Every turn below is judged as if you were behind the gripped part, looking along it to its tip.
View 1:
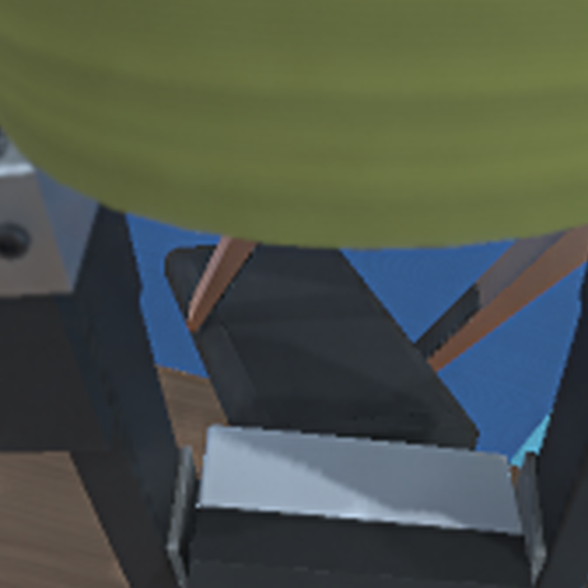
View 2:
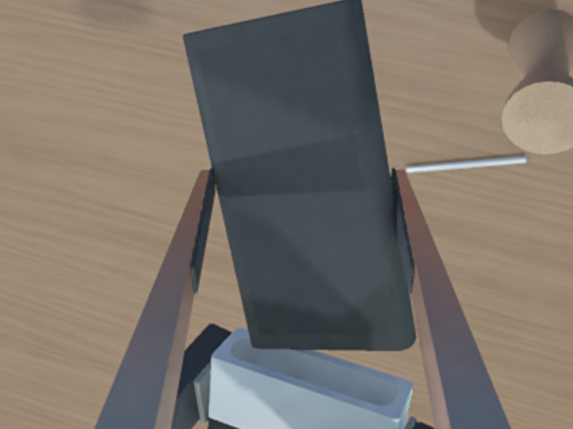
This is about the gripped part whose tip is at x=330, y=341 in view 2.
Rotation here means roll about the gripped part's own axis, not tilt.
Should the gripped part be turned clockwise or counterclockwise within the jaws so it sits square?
counterclockwise
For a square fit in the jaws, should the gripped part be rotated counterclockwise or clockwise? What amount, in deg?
counterclockwise, 23°
